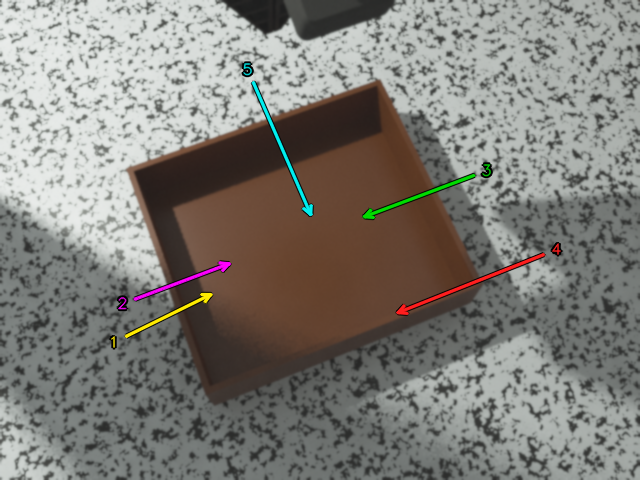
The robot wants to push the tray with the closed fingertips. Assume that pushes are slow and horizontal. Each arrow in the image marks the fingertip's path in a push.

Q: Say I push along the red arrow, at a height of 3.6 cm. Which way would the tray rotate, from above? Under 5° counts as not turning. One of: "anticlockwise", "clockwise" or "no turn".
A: clockwise
